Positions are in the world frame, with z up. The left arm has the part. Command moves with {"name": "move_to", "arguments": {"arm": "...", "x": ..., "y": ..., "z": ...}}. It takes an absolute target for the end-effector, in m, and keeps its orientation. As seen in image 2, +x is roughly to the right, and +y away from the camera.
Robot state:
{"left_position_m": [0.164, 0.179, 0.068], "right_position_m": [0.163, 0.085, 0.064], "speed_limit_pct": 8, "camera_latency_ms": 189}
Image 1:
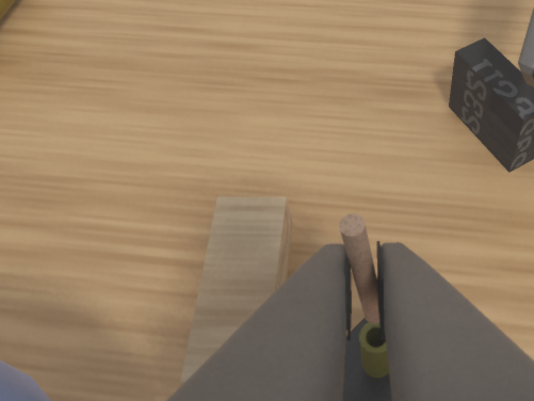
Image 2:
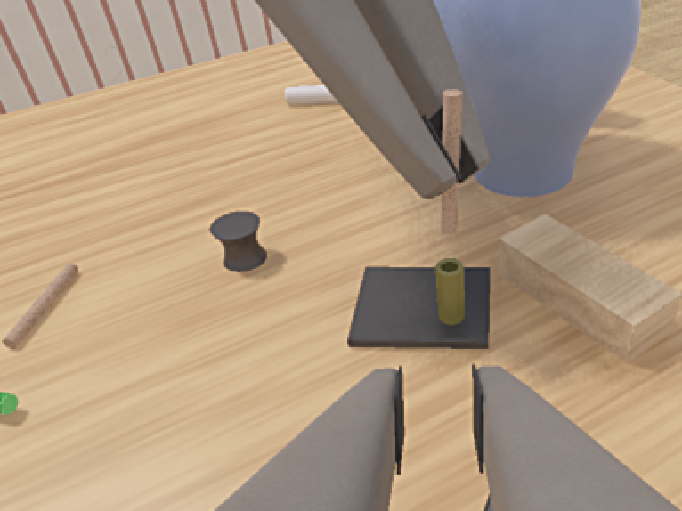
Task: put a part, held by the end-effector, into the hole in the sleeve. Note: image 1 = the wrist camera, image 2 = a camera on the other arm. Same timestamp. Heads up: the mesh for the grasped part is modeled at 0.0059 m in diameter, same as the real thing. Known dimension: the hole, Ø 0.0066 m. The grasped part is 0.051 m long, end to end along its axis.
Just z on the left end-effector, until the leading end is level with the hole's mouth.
{"name": "move_to", "arguments": {"arm": "left", "x": 0.164, "y": 0.179, "z": 0.051}}
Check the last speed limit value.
8%
